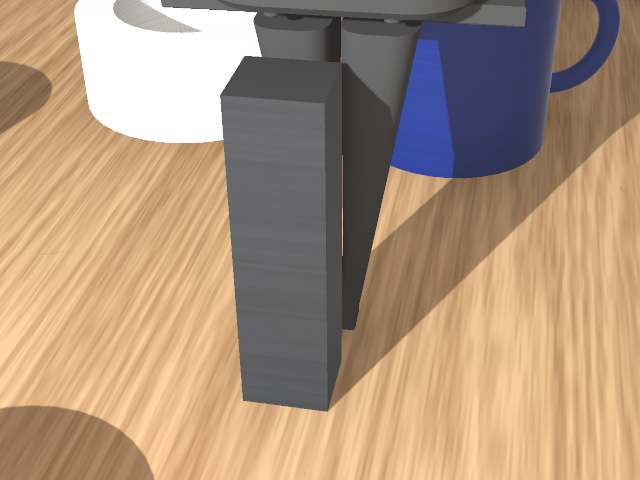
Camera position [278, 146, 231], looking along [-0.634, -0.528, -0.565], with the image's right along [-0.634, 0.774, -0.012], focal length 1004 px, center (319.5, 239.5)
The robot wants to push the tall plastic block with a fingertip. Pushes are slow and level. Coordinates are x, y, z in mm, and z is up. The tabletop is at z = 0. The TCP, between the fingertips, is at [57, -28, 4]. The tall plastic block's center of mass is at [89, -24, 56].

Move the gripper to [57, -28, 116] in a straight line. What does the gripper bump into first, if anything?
Nothing
